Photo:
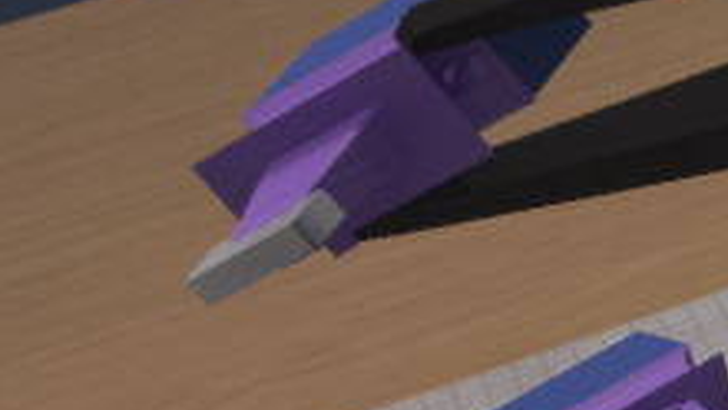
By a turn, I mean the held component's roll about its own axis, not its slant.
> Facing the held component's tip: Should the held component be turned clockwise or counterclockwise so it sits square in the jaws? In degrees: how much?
26° counterclockwise
